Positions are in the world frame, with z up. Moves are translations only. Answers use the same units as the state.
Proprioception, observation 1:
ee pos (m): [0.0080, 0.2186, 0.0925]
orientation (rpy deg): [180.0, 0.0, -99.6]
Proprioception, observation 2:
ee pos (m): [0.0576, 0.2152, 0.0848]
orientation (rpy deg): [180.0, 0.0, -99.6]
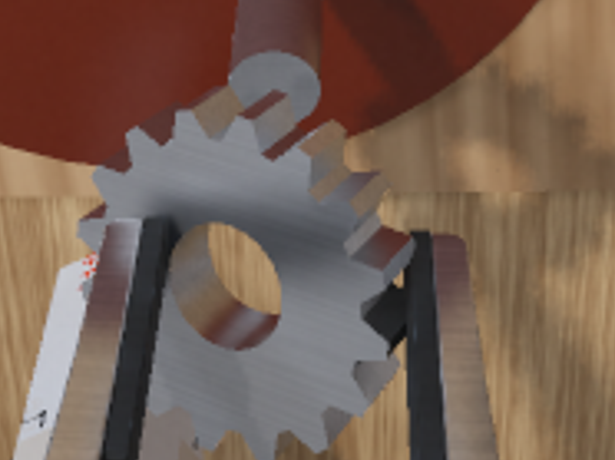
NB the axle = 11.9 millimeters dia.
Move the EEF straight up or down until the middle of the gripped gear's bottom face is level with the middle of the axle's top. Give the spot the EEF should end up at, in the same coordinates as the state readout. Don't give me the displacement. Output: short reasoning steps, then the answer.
Now at [0.0576, 0.2152, 0.0848]
Move by [0.0000, 0.0000, -0.0265]
x: 0.0576 + 0.0000 = 0.0576
y: 0.2152 + 0.0000 = 0.2152
z: 0.0848 - 0.0265 = 0.0583
Final answer: [0.0576, 0.2152, 0.0583]
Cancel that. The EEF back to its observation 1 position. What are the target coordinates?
[0.0080, 0.2186, 0.0925]
